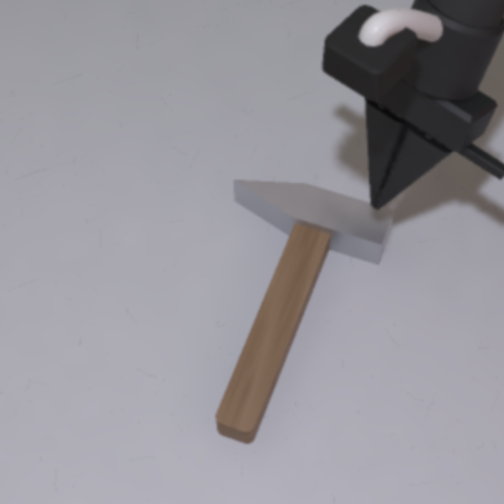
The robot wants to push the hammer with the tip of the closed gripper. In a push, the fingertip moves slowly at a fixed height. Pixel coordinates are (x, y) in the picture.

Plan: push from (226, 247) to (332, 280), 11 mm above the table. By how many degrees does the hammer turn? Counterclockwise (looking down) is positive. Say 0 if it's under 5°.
47
